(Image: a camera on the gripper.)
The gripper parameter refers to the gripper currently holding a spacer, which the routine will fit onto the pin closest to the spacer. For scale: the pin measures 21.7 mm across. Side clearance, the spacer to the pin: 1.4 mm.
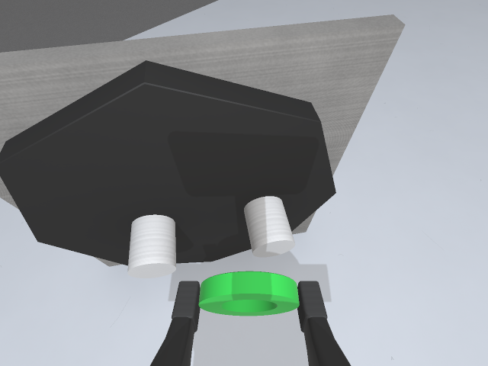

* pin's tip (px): (273, 249)
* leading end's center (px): (248, 286)
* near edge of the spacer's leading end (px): (242, 271)
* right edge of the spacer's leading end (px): (296, 284)
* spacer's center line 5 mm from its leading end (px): (248, 298)
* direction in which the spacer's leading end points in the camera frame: [0.00, -0.79, 0.61]
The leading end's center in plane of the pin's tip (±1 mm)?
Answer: no
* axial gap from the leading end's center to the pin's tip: 15 mm
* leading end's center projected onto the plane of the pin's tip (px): (242, 253)
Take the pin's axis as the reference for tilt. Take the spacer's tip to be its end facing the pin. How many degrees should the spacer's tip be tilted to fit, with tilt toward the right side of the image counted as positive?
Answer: -10°
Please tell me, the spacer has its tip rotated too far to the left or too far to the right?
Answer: Too far to the right.
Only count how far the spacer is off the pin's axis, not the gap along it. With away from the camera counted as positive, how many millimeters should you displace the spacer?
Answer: 4 mm
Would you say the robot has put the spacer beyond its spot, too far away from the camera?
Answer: No
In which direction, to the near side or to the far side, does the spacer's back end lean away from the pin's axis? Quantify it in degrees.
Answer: 4 degrees to the near side
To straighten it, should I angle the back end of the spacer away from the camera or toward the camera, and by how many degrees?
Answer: Away from the camera, 4 degrees
